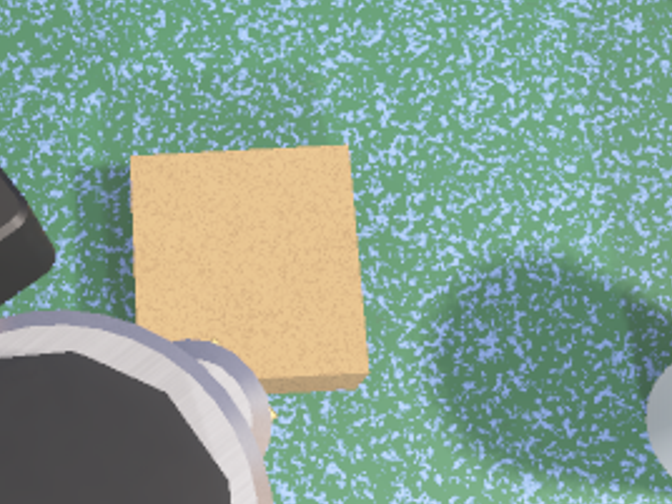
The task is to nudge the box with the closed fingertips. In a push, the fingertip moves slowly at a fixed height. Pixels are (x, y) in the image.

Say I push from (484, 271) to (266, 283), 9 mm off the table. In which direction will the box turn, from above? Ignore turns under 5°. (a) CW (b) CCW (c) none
c
